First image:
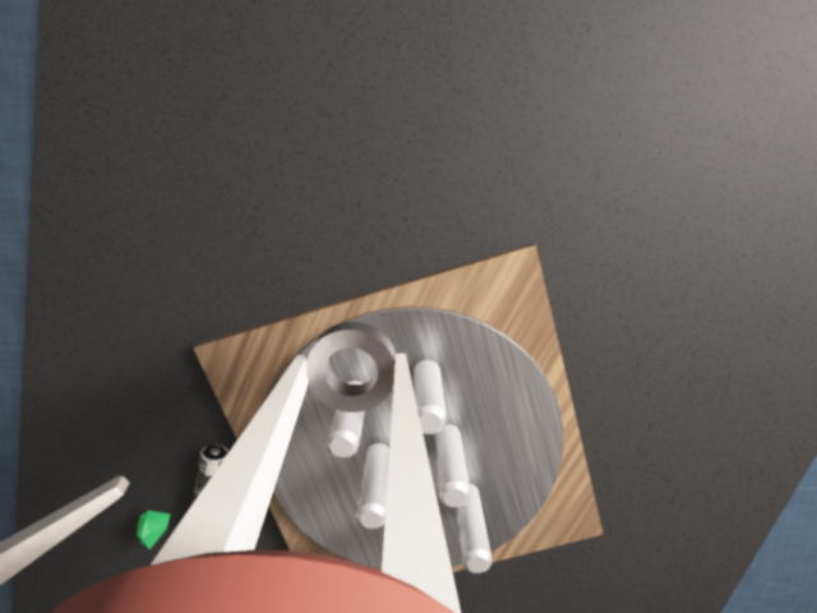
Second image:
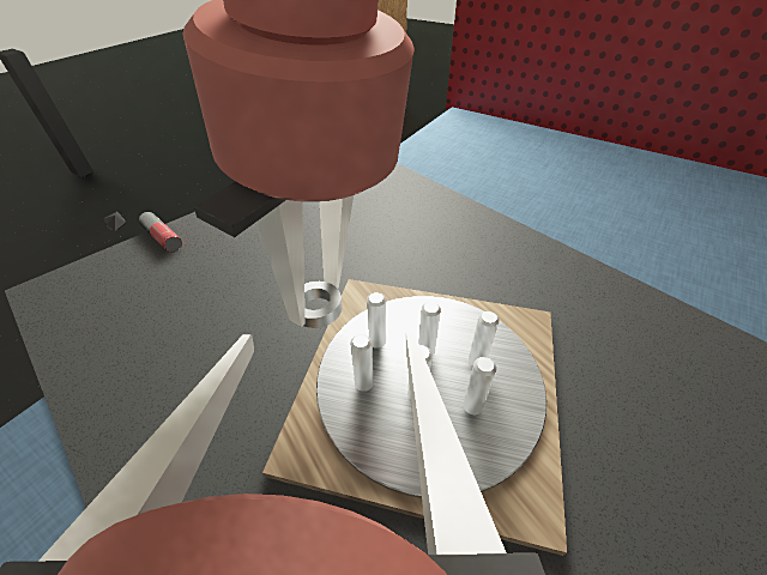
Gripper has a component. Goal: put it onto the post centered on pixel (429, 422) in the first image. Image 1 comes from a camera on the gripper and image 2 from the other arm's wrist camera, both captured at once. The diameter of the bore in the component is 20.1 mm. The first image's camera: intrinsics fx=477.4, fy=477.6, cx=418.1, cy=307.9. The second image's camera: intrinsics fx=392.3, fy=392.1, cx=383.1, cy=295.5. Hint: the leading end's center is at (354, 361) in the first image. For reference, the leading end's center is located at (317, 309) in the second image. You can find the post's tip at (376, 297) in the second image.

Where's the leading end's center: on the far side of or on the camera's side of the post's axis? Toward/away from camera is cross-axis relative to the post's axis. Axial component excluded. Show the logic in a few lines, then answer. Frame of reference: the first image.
The first image: leading end at (354, 361), post at (429, 422)
The second image: leading end at (317, 309), post at (376, 297)
Let g be the gap along the axis, d the offset away from the first image's camera, and s the offset to the right in the first image
s ≈ -32.8 mm
In the first image it looks -25.3 mm out along the axis: 0.51 g + 0.85 d + 0.13 s = -25.3
In the second image it looks -6.2 mm out along the axis: 0.69 g - 0.44 d + 0.57 s = -6.2
Solving: g = 1.7 mm, d = -25.8 mm
Answer: Camera's side

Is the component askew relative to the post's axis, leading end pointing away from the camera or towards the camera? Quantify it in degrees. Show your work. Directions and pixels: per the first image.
Leading end at (354, 361)
10 mm back along its center line: (351, 372)
If it were straight, that would be at (351, 372)
The difference has a component of 0.0 px away from the camera
At about 2.42 px/mm, that's 0.0 / 2.42 = 0.0 mm
Its rear end leans asin(0.0 / 10) = 0° that way
Answer: 0 degrees
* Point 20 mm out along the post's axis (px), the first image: (431, 450)
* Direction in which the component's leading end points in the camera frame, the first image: [-0.01, -0.30, 0.96]
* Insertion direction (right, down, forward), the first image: [-0.01, -0.30, 0.96]
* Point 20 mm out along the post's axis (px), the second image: (375, 277)
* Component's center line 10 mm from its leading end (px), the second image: (315, 298)
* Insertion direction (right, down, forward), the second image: [0.01, 0.70, 0.72]
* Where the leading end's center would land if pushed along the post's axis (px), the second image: (317, 310)
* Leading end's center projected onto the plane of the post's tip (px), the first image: (354, 360)
